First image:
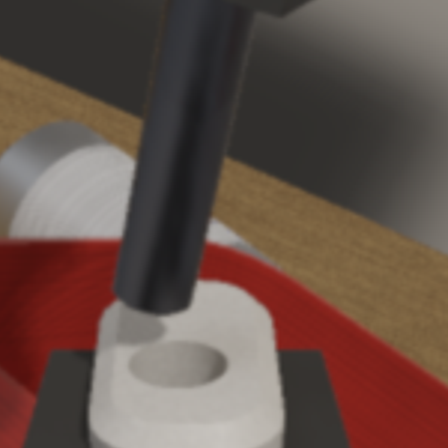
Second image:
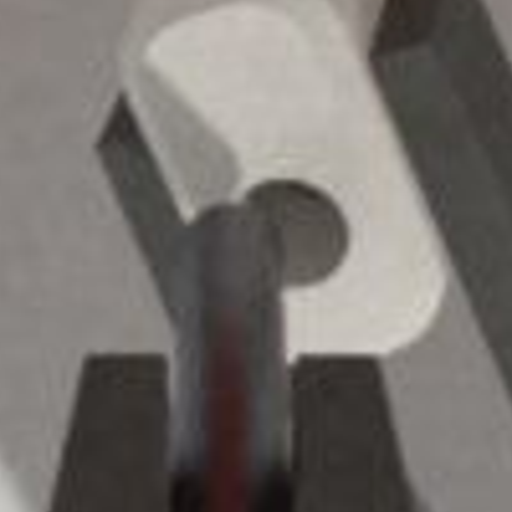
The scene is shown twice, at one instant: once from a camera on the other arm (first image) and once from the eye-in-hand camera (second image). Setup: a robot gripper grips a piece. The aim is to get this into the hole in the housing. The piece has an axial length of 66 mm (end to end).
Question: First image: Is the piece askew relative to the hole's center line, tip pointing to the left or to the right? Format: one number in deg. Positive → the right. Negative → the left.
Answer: -11
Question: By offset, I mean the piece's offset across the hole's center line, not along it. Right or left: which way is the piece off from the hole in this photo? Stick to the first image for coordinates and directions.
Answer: It's off to the left.
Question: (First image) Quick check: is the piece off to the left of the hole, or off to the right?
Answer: It's off to the left.
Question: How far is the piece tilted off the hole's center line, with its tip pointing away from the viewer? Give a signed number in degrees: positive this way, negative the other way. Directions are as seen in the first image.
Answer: 3
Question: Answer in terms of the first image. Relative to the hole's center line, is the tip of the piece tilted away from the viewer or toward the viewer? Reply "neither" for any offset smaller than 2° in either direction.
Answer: away
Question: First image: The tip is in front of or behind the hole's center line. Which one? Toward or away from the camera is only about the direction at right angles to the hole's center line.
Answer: behind
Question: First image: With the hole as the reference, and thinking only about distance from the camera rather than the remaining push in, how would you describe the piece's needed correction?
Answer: Closer to the camera
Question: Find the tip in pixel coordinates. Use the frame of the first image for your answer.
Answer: [152, 297]
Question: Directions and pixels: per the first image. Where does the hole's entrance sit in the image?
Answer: [178, 364]
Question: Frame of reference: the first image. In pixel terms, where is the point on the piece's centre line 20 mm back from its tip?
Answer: [187, 122]
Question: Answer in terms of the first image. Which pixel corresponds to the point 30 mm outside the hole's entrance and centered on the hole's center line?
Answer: [176, 90]
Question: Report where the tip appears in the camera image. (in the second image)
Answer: [230, 246]
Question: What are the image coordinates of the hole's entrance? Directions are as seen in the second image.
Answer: [288, 234]
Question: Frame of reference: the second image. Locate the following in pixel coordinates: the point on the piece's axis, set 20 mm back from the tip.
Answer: [230, 365]
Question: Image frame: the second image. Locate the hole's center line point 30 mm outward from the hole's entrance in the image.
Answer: [220, 421]
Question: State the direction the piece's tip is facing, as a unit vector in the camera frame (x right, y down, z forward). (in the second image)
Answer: [0.02, -0.54, 0.84]
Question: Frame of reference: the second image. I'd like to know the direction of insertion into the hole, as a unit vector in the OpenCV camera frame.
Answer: [0.21, -0.56, 0.80]
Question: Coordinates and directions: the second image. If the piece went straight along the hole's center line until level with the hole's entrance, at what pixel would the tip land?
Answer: [245, 211]
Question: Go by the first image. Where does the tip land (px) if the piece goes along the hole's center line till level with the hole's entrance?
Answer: [153, 350]
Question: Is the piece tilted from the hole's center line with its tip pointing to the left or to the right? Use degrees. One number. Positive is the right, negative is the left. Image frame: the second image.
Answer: -10
